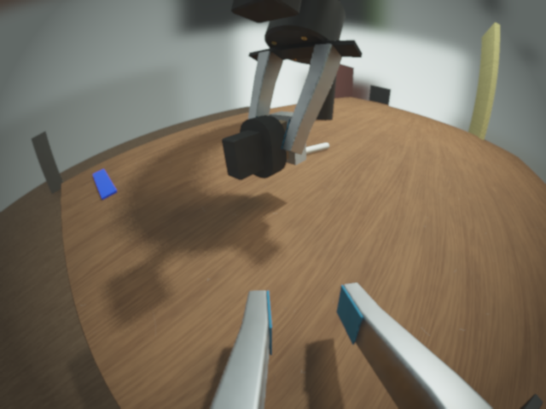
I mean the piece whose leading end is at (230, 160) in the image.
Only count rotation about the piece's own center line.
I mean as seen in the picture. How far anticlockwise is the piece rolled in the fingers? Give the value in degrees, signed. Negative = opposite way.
0
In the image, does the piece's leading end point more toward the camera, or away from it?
Toward
